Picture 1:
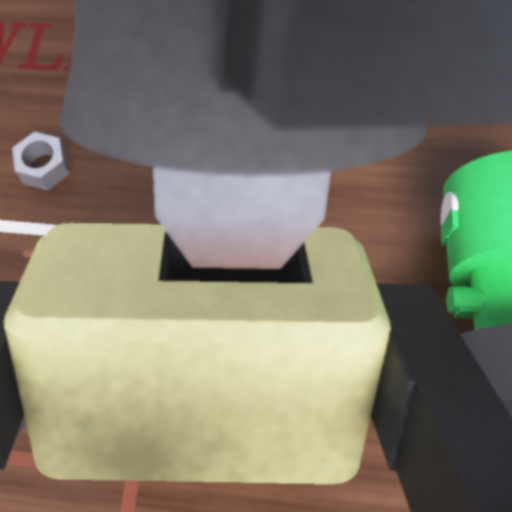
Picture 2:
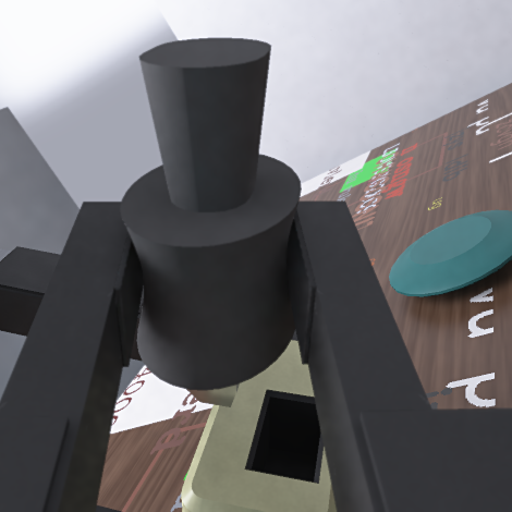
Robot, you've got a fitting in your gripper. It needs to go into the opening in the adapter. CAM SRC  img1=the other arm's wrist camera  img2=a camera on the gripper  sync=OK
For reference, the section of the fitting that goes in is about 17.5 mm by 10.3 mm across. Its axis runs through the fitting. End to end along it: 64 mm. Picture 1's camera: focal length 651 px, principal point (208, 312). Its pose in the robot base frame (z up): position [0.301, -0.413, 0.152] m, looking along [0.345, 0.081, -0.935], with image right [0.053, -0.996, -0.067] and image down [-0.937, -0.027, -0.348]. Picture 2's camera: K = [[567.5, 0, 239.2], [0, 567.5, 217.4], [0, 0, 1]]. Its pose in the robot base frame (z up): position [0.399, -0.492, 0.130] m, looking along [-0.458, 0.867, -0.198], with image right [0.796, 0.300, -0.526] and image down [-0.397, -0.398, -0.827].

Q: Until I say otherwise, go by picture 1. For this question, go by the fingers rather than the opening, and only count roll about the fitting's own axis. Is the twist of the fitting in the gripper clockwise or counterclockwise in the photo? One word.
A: clockwise

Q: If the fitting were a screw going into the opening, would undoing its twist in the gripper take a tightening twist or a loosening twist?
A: It would take a loosening twist of 16 degrees.

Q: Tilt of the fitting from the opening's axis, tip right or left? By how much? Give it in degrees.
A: 0°

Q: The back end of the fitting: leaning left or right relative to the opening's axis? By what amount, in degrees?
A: 0°

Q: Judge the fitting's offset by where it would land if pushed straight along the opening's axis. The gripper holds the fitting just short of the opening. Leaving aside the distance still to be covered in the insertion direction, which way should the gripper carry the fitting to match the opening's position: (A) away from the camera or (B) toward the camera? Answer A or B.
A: A

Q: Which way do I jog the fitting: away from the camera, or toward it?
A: away

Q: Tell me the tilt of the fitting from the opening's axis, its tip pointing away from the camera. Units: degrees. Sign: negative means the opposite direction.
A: 0
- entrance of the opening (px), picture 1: (234, 256)
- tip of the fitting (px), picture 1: (235, 254)
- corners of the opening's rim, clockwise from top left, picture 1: (170, 234), (296, 236), (305, 279), (165, 277)
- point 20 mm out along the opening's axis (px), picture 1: (240, 117)
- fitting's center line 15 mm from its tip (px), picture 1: (241, 130)
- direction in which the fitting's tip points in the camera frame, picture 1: [-0.01, 0.80, 0.60]
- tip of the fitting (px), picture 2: (222, 386)
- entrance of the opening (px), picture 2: (290, 432)
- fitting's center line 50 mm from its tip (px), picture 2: (211, 140)
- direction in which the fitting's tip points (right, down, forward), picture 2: [0.02, 0.89, 0.45]
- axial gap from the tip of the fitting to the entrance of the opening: 8.5 mm
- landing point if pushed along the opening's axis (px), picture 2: (223, 418)
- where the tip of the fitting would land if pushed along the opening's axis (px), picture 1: (233, 312)
